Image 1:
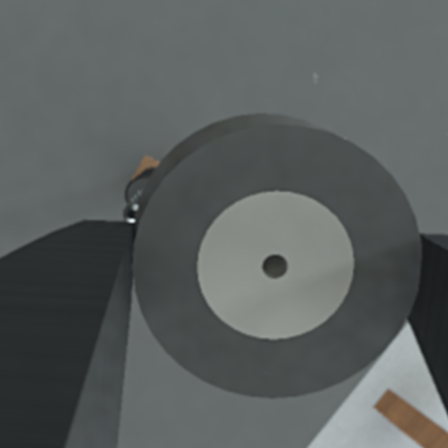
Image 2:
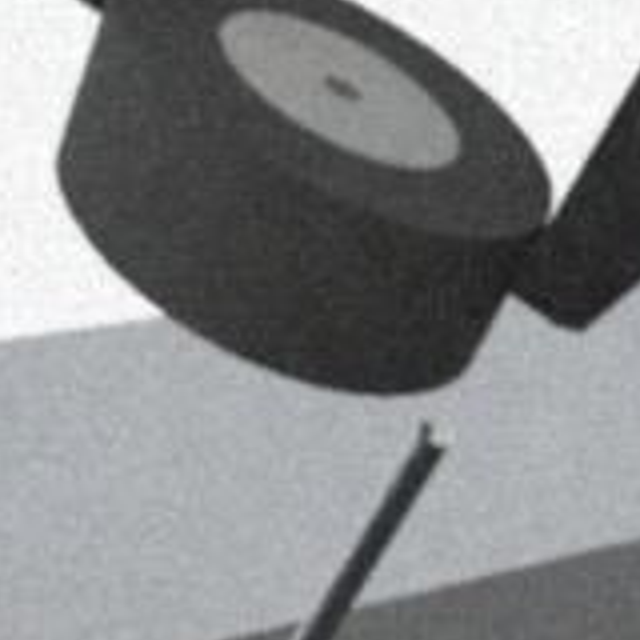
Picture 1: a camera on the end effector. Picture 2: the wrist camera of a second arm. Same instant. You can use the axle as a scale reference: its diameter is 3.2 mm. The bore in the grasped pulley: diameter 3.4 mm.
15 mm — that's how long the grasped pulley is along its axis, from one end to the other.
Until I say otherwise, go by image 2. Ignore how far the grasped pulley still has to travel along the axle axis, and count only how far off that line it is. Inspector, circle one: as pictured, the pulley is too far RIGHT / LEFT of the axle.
Left
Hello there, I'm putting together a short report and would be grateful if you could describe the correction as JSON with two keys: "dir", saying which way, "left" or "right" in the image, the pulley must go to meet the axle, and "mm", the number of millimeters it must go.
{"dir": "right", "mm": 18.8}
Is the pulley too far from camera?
Yes
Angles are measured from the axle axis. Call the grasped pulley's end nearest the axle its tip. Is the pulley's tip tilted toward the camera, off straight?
Yes.
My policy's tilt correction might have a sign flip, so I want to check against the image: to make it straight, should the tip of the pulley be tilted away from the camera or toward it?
The tip should be tilted away from the camera.
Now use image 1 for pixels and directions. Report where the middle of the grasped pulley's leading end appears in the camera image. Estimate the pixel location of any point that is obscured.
[257, 236]
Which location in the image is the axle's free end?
[132, 214]
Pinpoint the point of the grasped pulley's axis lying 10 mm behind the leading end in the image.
[268, 255]
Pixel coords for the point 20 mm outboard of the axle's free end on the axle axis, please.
[124, 227]
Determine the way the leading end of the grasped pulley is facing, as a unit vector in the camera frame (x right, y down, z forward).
[0.07, -0.20, 0.98]
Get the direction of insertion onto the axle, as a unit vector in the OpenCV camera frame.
[0.12, -0.05, 0.99]
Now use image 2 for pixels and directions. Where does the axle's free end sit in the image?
[439, 426]
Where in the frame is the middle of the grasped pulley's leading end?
[270, 257]
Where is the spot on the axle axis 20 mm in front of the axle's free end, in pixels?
[552, 237]
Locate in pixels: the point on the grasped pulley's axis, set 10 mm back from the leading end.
[317, 147]
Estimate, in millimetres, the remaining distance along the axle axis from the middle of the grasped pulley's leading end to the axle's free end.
2.9 mm
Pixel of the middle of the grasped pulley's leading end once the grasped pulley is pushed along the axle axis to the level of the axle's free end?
[257, 285]
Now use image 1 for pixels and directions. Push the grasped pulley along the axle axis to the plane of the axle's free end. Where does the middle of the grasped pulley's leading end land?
[255, 234]
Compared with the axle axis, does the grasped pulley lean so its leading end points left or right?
Left
